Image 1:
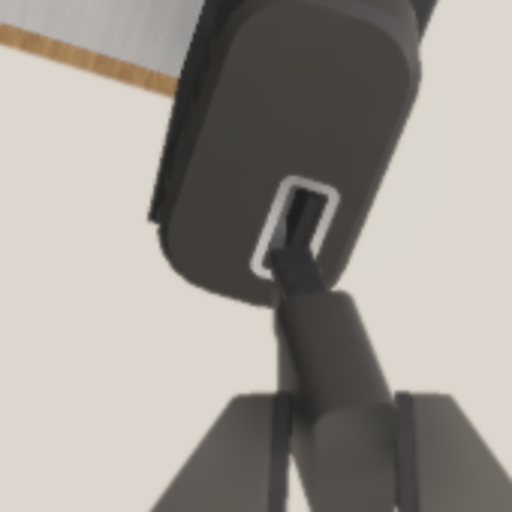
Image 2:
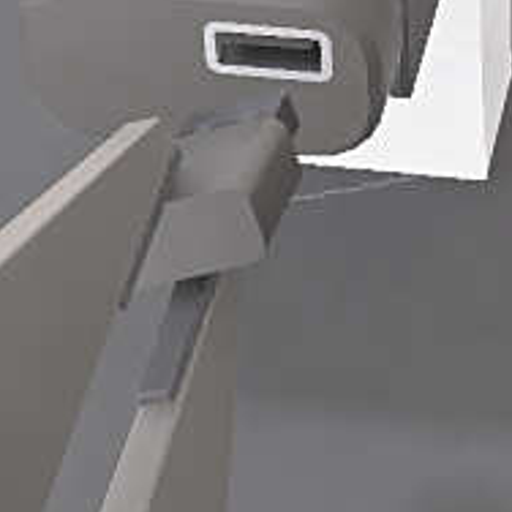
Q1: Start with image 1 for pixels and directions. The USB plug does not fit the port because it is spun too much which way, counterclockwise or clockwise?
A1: counterclockwise
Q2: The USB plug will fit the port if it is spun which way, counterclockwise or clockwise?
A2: clockwise
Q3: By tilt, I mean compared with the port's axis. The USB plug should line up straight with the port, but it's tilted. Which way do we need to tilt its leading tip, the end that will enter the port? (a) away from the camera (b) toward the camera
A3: a
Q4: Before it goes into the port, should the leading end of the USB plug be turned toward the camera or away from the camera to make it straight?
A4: away
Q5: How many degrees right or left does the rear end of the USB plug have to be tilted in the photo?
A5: 14.2° left.
